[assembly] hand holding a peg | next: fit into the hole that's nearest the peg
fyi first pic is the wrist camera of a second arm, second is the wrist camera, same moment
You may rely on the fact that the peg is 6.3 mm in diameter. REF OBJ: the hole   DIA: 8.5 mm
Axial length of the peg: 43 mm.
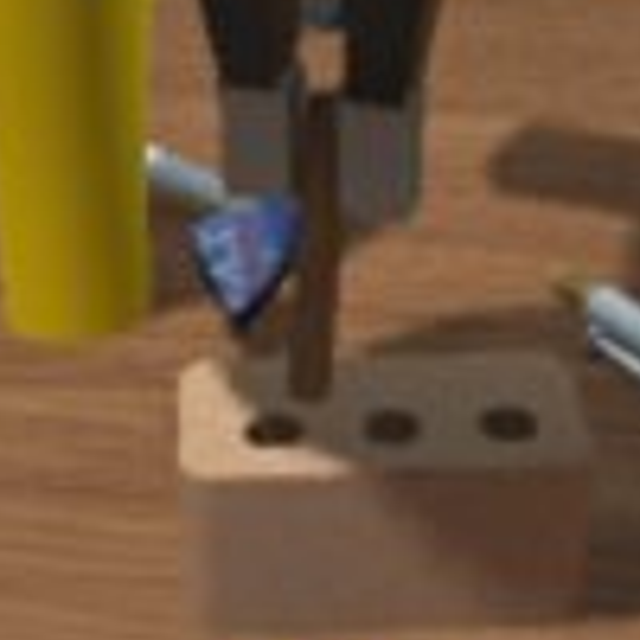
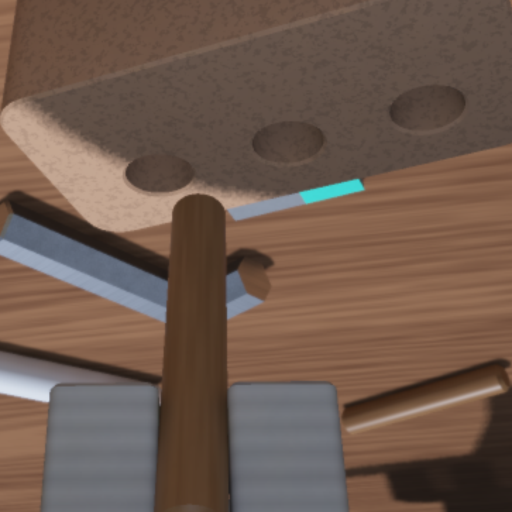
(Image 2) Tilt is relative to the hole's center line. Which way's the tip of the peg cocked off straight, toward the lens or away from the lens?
Away
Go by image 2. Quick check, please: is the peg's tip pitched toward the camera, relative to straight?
No
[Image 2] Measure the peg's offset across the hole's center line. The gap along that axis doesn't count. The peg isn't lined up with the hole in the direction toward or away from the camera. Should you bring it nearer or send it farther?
Farther
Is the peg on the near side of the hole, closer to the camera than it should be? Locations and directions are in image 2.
Yes
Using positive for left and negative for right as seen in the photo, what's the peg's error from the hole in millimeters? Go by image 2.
-4.7 mm
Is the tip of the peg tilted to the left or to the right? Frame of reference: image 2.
The tip is tilted to the right.
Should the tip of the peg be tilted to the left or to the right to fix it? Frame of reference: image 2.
The tip should be tilted to the left.
